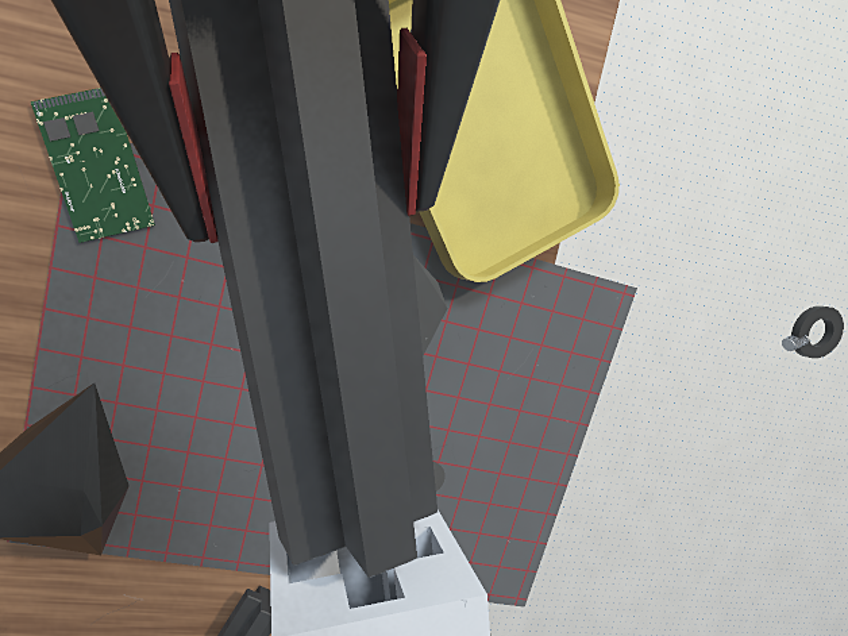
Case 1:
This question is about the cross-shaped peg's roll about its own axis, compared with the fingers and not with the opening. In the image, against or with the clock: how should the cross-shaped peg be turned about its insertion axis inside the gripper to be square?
with the clock
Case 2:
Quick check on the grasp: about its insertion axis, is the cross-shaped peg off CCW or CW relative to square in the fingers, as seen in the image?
CCW
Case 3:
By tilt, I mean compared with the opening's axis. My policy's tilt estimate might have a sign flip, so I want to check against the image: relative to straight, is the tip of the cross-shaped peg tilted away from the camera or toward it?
The tip is tilted away from the camera.
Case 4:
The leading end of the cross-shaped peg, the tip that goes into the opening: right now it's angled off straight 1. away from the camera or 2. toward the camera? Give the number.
1
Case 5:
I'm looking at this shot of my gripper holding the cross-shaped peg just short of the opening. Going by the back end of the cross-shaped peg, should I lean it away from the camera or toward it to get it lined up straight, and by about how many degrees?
Away from the camera, 2°
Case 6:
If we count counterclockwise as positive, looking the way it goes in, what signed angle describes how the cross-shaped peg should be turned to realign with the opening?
-14°
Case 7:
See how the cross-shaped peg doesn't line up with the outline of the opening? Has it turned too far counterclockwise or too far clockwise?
counterclockwise
